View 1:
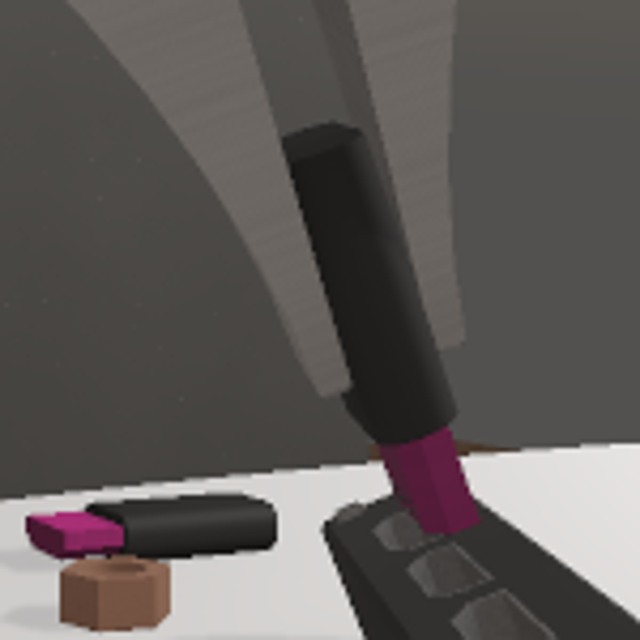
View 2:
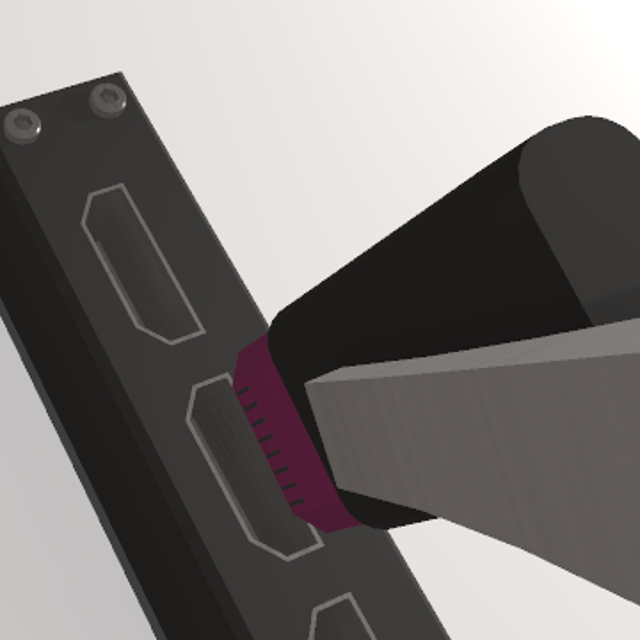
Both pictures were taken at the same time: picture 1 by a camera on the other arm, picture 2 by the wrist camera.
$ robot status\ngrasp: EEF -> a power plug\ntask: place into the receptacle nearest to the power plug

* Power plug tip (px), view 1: [433, 506]
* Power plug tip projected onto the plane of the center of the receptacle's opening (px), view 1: [456, 567]
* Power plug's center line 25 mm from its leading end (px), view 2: [408, 385]
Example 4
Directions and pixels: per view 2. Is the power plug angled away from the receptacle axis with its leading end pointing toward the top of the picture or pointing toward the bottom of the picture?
Up
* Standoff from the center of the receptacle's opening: 9 mm
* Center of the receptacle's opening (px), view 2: [245, 468]
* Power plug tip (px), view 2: [285, 439]
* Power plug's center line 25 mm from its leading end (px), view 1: [377, 342]
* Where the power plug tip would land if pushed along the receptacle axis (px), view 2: [257, 465]
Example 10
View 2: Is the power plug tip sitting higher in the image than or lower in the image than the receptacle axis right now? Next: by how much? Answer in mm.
0 mm
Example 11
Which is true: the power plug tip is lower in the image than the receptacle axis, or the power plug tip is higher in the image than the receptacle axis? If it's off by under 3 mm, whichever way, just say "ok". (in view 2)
ok
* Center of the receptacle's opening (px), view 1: [445, 571]
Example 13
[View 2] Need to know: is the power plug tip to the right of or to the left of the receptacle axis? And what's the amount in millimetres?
2 mm right
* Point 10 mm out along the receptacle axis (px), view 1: [420, 506]
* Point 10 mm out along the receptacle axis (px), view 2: [275, 440]
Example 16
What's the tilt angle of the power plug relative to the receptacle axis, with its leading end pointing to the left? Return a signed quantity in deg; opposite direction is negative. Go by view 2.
4
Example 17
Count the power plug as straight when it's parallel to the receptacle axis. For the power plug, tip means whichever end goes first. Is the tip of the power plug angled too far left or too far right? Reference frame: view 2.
Too far left
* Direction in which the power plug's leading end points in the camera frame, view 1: [0.32, 0.82, 0.48]
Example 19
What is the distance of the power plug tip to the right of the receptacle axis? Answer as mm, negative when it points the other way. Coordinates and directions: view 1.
2
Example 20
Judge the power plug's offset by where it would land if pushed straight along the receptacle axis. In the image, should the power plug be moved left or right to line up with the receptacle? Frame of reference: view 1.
Left
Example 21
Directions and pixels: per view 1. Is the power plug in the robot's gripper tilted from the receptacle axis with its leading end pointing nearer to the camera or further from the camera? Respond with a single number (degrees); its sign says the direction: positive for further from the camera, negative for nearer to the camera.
9
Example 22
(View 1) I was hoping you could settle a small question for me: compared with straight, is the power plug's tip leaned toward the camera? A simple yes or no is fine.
No
